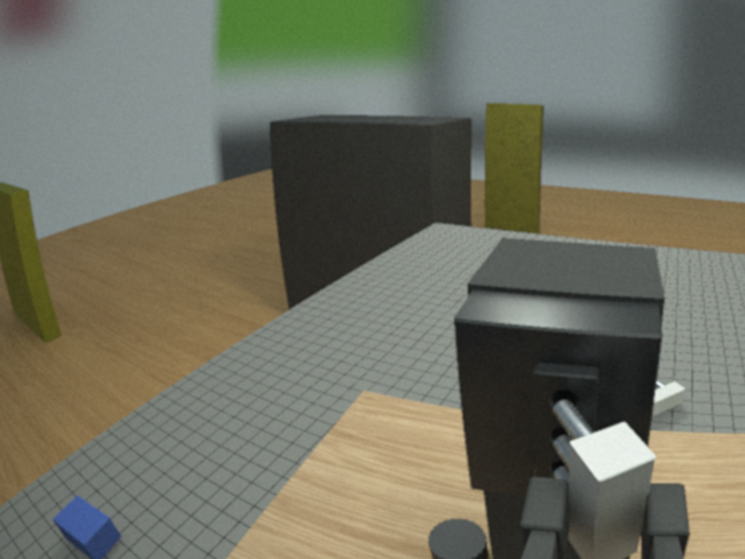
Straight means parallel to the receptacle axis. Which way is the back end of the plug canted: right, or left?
It's canted right.
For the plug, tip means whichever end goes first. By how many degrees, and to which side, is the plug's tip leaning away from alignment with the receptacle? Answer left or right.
33 degrees, left
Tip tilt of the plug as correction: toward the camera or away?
As correction, the tip should be tilted 2° away from the camera.
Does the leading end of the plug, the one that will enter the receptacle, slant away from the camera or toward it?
toward
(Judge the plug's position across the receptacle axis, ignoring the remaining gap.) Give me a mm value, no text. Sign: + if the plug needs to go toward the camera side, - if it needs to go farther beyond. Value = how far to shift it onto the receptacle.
-1.8
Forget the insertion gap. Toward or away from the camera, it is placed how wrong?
Too much toward the camera
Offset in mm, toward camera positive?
1.8 mm
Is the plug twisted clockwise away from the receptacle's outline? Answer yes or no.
No
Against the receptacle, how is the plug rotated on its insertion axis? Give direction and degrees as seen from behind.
Anticlockwise 2°
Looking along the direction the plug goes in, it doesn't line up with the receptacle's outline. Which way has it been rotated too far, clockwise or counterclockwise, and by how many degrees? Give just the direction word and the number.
counterclockwise 2
